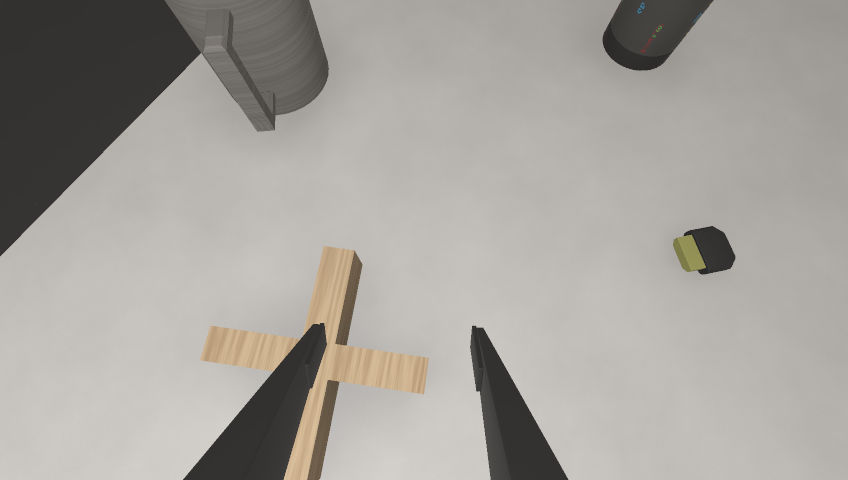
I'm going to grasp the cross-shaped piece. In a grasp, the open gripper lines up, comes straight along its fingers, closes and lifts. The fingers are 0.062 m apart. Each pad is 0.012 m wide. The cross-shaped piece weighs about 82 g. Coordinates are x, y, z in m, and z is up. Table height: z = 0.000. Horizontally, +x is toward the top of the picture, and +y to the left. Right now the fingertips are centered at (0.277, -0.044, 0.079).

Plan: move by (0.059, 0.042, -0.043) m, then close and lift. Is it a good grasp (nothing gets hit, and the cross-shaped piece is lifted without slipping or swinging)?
No
